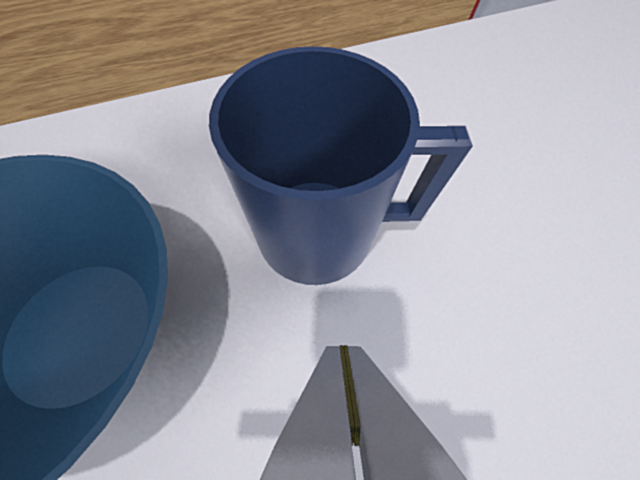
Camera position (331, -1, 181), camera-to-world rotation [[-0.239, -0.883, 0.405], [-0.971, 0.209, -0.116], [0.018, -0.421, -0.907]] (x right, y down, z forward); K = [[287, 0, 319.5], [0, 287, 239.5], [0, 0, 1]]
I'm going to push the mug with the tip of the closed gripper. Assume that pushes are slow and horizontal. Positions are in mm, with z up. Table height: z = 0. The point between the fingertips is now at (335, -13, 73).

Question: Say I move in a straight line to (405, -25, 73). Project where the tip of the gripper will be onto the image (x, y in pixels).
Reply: (327, 185)

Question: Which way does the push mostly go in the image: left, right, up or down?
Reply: up

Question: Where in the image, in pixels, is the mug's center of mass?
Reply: (325, 194)

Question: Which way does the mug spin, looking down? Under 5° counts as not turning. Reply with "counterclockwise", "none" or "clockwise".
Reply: none
